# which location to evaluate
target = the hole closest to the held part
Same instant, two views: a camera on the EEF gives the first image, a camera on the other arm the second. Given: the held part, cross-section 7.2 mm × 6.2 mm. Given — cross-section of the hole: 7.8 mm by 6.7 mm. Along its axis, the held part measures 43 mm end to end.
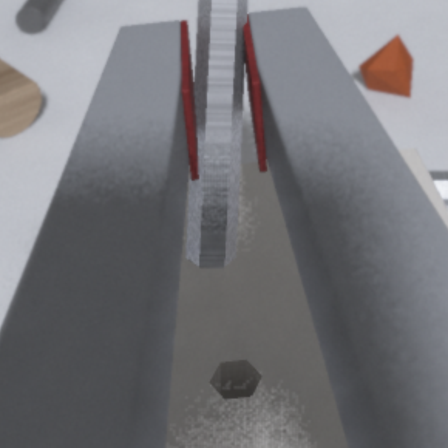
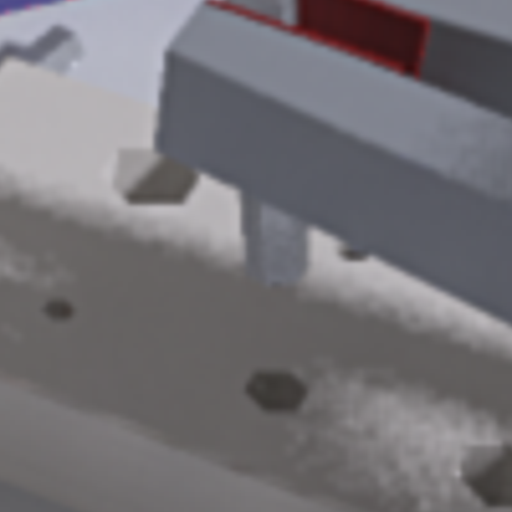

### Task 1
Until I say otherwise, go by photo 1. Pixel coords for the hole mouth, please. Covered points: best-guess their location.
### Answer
[235, 379]
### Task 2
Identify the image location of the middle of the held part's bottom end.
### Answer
[210, 260]
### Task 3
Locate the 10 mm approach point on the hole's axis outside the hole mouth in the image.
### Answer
[234, 322]
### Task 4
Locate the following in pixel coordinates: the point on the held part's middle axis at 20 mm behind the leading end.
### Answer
[217, 119]
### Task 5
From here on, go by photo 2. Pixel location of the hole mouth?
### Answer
[276, 390]
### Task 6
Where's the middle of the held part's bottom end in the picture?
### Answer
[278, 272]
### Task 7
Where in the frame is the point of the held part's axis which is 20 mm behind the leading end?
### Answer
[266, 102]
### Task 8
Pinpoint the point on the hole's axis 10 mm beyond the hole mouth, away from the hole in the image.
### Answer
[292, 325]
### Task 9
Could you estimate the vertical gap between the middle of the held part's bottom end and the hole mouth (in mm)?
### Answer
19
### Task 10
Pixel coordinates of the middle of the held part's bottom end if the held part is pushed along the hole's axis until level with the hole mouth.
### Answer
[248, 399]
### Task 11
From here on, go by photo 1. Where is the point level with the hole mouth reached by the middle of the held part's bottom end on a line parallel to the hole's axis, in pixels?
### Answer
[213, 368]
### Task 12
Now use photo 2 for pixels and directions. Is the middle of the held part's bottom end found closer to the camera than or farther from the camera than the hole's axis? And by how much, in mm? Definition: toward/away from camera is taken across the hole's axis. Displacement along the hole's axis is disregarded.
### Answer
3 mm closer
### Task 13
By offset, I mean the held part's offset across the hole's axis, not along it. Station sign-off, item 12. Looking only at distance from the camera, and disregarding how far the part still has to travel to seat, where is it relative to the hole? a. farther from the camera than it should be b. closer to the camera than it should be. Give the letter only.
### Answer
b
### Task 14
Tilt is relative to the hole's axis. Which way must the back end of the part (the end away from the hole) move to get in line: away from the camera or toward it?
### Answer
Toward it
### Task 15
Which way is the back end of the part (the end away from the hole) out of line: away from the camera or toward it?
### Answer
Away from the camera
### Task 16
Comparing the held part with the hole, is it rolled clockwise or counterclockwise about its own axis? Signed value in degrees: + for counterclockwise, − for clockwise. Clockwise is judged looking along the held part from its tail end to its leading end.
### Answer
-3
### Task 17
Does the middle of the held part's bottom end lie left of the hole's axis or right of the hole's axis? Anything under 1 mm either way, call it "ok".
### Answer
Left
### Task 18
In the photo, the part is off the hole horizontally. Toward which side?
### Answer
The left side
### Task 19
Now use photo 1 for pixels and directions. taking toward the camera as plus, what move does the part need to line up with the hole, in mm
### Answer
+2 mm
